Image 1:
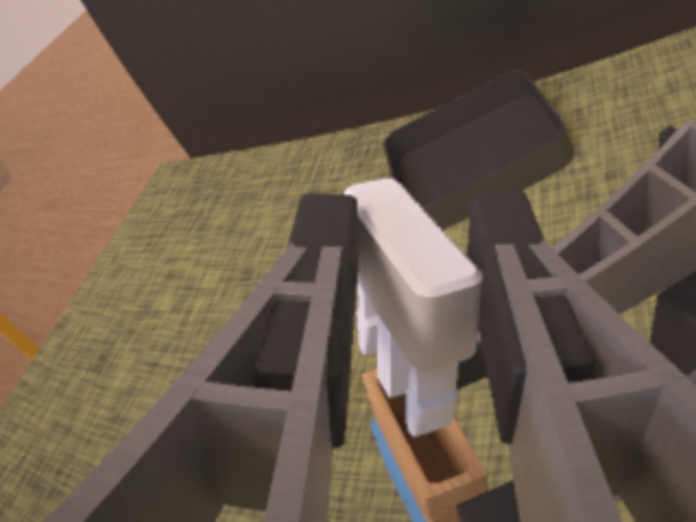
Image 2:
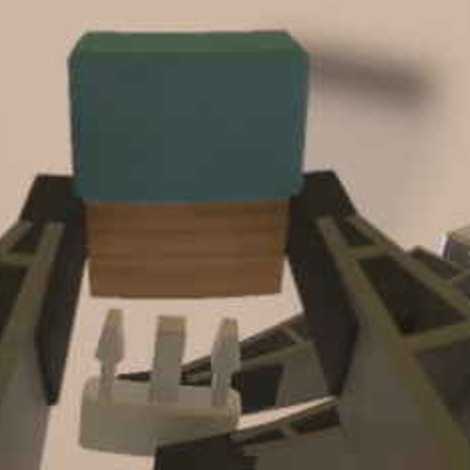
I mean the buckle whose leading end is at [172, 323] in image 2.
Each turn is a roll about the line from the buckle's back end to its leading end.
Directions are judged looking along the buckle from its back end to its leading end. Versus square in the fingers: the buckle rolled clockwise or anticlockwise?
Anticlockwise

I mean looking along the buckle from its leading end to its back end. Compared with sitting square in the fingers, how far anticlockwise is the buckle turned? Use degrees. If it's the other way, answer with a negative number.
-22

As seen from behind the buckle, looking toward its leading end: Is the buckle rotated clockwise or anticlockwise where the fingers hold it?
Anticlockwise
